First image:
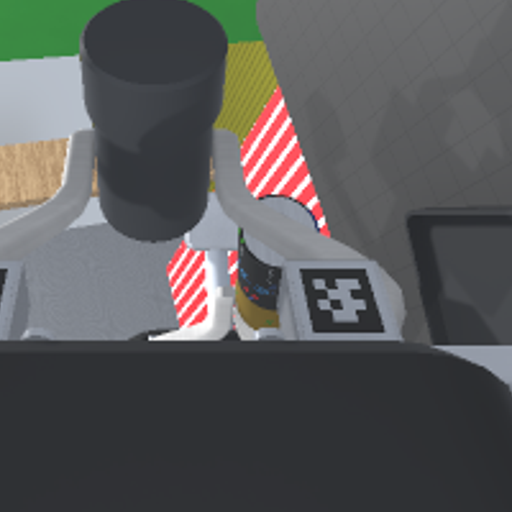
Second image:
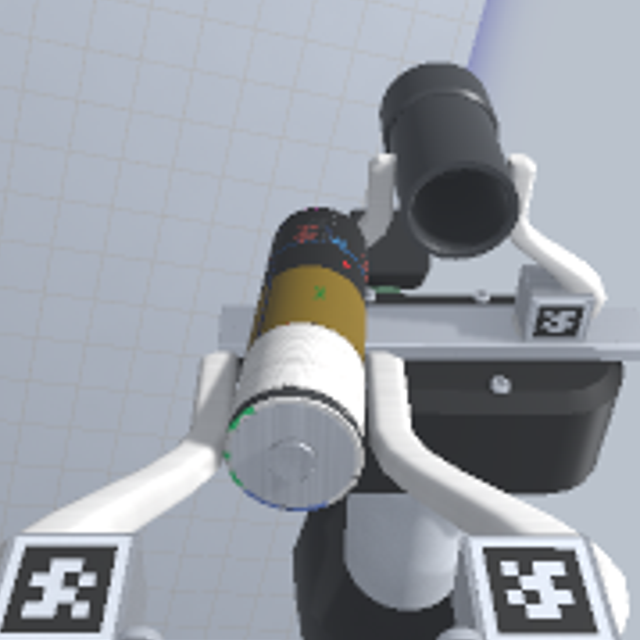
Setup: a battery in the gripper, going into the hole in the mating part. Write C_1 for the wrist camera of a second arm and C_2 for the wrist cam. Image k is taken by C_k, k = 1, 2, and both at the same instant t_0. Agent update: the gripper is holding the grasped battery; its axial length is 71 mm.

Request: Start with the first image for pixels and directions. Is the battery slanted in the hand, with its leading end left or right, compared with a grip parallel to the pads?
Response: Left

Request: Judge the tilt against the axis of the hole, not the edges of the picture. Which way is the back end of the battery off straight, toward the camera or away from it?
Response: Away from the camera, by 10.1°.

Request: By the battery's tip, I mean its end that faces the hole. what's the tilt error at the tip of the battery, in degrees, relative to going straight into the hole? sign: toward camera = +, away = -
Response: +10.1°

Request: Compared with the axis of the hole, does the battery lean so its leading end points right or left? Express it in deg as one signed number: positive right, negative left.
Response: -2.6
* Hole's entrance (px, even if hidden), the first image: (153, 193)
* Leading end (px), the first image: (279, 230)
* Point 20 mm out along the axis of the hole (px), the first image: (153, 240)
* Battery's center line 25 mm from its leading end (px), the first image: (273, 269)
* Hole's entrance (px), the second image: (460, 212)
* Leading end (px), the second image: (319, 250)
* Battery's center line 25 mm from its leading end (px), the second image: (312, 306)
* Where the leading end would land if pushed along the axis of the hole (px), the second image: (318, 217)
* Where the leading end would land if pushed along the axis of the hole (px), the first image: (285, 199)
